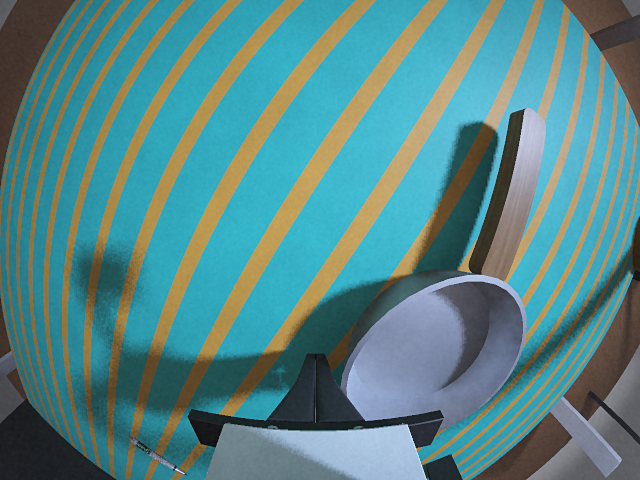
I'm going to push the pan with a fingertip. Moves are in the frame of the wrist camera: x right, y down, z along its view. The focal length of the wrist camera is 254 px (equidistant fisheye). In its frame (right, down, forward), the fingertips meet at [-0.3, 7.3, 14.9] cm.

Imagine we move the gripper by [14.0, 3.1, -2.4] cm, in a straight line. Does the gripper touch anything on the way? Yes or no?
Yes

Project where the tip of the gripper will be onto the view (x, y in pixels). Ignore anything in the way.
[510, 384]

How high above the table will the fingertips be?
4.2 cm
